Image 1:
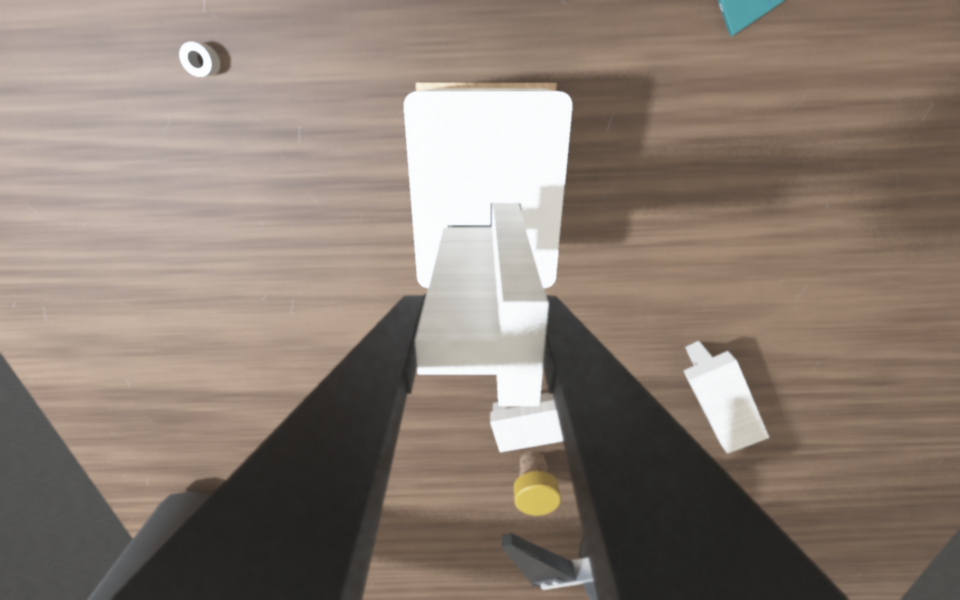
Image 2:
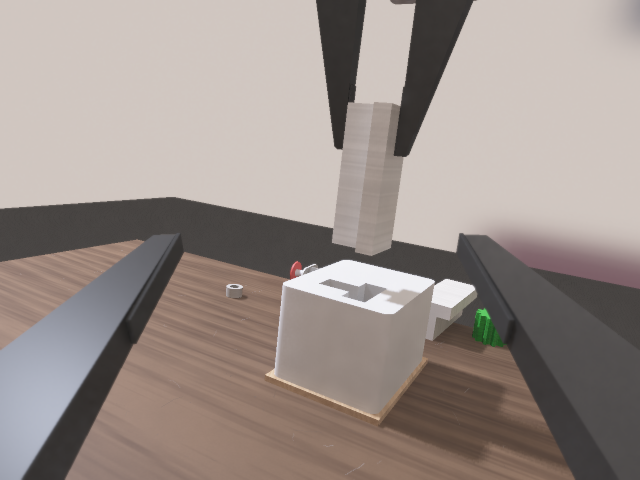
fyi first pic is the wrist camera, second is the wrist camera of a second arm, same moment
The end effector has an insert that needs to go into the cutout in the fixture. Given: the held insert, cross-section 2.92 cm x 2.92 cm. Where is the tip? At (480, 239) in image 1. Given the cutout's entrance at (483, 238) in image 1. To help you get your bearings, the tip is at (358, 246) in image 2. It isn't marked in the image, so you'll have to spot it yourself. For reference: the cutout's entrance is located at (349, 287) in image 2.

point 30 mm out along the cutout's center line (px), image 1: (484, 265)
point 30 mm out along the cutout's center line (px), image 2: (356, 236)
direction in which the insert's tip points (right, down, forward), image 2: [-0.11, 0.97, 0.20]
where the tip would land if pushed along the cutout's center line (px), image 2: (353, 284)
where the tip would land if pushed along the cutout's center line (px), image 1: (480, 221)
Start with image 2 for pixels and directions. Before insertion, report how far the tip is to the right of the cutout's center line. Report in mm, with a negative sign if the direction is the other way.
1.6
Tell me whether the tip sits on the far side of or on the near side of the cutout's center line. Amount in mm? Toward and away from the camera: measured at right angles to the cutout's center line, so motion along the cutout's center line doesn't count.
far side, 8.1 mm
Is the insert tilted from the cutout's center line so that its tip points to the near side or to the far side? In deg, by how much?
0°
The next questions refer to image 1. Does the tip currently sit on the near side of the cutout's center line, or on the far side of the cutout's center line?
near side
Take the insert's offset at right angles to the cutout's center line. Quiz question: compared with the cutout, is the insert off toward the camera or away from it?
Toward it
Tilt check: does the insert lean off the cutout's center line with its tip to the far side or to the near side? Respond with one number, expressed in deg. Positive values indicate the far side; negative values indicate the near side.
0
